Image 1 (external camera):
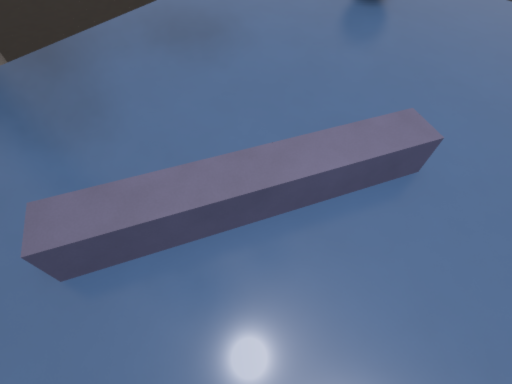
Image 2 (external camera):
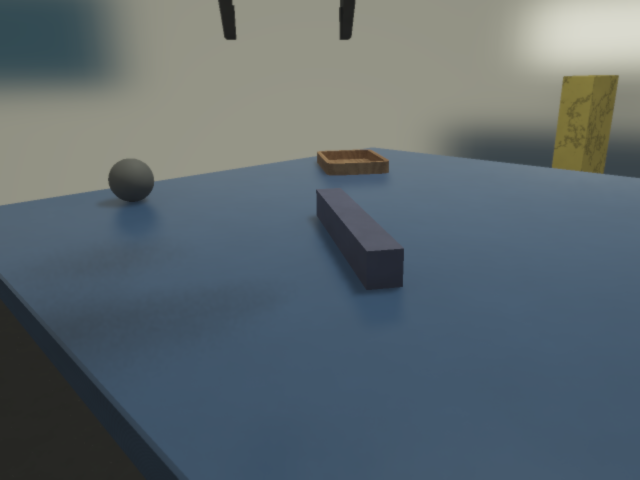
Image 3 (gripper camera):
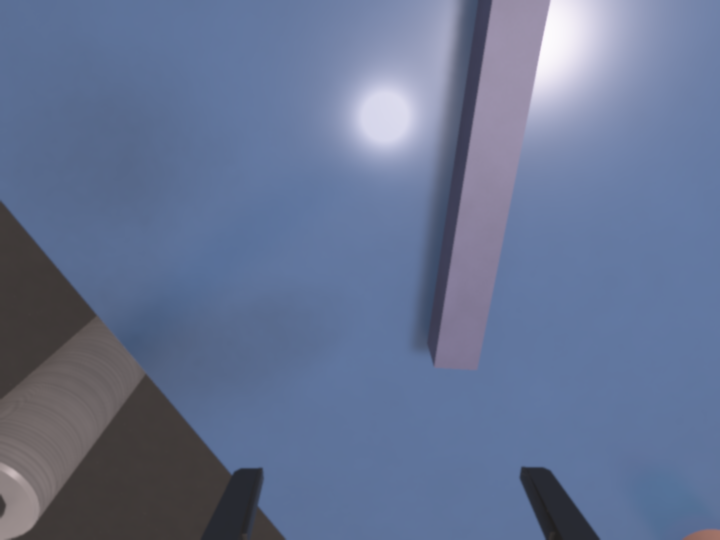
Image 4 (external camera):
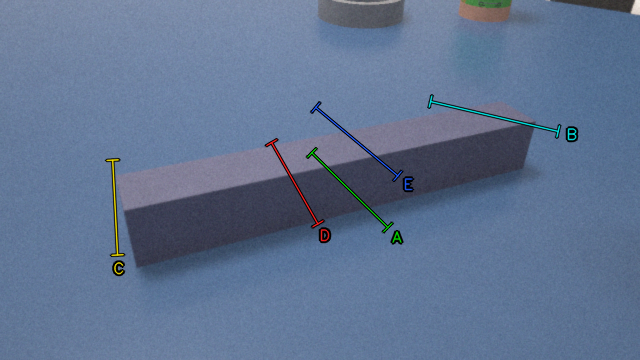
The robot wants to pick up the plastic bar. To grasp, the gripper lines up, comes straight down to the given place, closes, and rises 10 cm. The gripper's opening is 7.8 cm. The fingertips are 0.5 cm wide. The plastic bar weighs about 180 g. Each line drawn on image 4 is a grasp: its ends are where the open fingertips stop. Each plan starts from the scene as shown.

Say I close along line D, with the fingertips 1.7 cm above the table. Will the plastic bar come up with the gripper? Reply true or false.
true

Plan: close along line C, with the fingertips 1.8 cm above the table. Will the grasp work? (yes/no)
no

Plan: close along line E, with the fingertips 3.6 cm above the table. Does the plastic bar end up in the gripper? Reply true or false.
false
